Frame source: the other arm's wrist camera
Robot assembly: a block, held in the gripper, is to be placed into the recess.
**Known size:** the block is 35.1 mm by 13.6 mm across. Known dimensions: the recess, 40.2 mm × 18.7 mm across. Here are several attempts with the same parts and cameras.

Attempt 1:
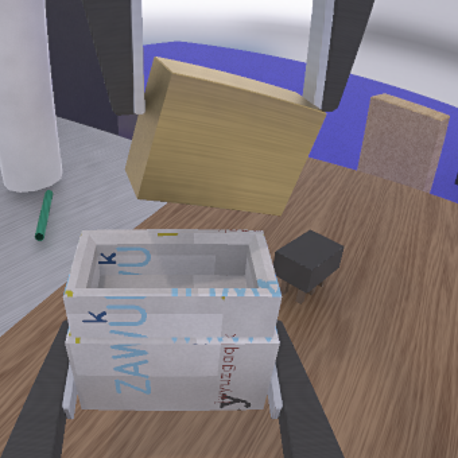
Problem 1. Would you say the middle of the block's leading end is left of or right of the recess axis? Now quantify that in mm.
7.2 mm right

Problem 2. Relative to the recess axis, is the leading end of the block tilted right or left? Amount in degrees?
15.4° left

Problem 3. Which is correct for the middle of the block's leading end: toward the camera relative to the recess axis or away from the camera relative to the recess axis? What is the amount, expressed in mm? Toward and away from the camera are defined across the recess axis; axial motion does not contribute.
3.3 mm away

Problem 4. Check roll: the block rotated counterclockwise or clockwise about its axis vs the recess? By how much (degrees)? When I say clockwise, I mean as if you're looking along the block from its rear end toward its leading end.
16.0° counterclockwise
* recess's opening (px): x=172, y=258
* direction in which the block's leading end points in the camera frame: [-0.27, 0.72, 0.64]
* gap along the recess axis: 16.4 mm

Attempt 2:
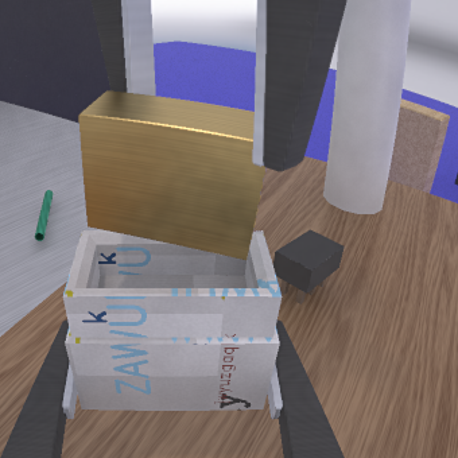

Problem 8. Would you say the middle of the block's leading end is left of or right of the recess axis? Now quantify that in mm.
0.1 mm right

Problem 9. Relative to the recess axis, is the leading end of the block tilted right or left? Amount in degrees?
2.7° left

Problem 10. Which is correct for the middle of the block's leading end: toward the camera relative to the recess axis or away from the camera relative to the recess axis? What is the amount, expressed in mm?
3.4 mm toward

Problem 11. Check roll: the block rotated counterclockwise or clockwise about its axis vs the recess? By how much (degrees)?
15.4° clockwise
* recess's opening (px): x=172, y=258
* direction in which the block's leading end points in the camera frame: [-0.05, 0.67, 0.74]
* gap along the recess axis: 11.6 mm

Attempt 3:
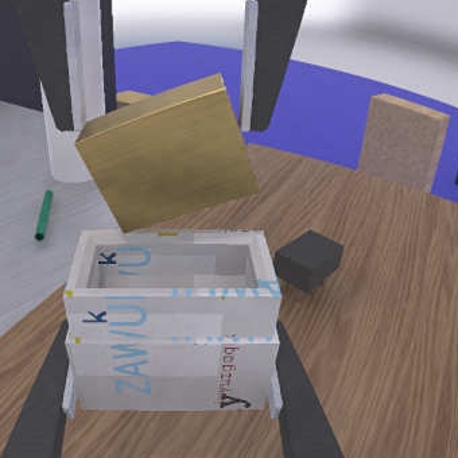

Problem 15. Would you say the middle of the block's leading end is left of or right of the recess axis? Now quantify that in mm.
4.1 mm right

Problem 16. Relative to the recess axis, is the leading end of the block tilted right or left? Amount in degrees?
21.4° right

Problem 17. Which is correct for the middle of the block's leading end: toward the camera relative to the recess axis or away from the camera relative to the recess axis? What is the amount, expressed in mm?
12.5 mm away

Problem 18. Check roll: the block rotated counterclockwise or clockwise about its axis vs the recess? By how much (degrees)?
2.1° clockwise
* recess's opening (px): x=172, y=258
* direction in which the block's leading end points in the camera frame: [0.36, 0.67, 0.65]
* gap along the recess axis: 9.6 mm

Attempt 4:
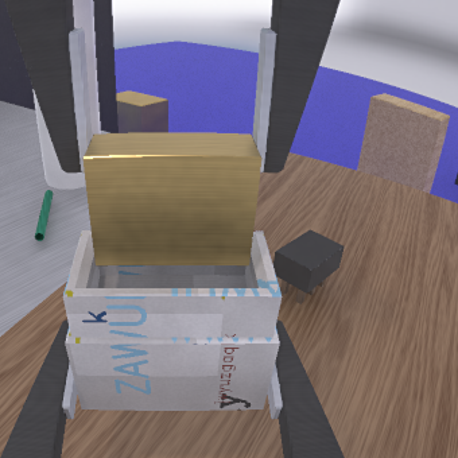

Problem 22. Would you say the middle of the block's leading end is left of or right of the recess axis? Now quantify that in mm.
0.0 mm

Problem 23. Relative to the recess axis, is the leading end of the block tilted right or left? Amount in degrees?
0.0°

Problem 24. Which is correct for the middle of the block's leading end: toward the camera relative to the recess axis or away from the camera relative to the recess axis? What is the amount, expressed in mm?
0.0 mm

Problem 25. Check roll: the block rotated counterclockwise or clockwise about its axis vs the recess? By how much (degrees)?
0.0°
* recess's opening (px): x=172, y=258
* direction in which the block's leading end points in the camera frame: [0.00, 0.74, 0.67]
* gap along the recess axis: 2.8 mm

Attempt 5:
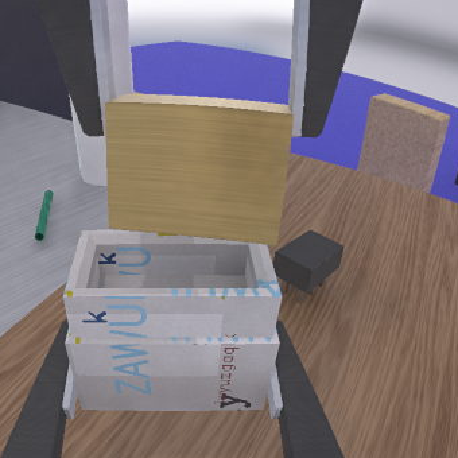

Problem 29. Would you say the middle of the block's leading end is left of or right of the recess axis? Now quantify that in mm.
5.2 mm right

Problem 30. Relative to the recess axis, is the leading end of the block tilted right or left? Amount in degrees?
1.3° left

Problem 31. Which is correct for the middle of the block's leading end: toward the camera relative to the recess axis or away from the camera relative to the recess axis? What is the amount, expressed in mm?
4.4 mm toward

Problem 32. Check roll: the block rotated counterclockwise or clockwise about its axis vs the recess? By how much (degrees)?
10.0° clockwise
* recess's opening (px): x=172, y=258
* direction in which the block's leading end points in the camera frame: [-0.03, 0.82, 0.57]
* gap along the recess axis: 12.6 mm
